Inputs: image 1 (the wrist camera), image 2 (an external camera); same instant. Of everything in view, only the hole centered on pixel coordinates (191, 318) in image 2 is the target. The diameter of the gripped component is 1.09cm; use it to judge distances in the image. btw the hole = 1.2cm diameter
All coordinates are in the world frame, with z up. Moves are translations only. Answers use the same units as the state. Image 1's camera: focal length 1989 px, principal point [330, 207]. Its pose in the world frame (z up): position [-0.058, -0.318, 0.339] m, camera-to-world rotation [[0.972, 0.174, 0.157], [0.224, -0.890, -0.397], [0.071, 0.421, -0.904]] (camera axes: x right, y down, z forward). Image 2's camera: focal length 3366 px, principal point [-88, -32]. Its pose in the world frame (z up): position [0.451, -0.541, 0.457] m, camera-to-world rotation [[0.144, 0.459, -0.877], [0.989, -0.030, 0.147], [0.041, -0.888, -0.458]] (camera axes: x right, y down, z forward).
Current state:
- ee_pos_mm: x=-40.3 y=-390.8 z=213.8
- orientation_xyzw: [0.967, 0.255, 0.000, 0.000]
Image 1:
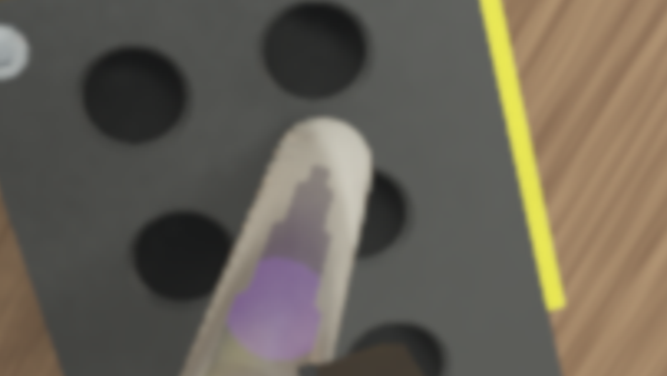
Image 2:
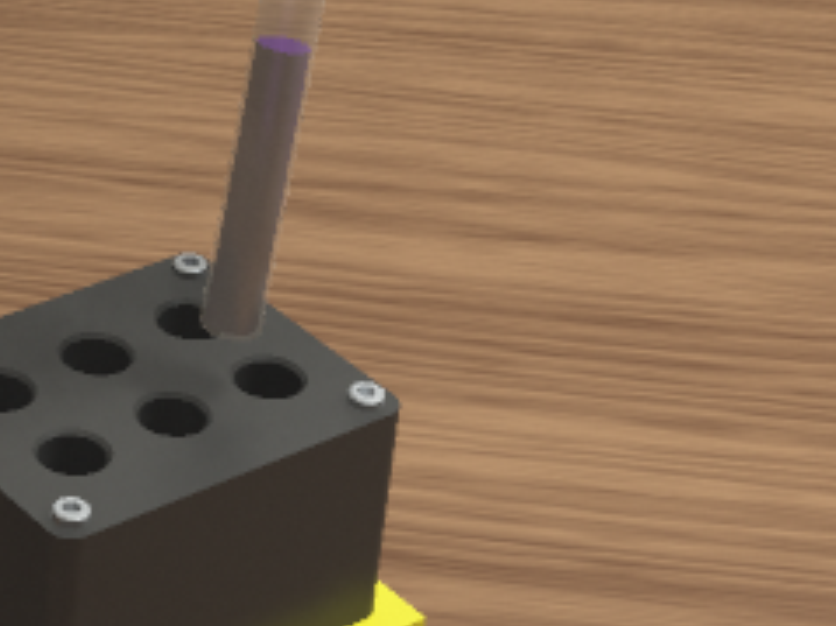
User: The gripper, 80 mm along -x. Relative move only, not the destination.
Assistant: x=-80.0 y=0.0 z=0.0
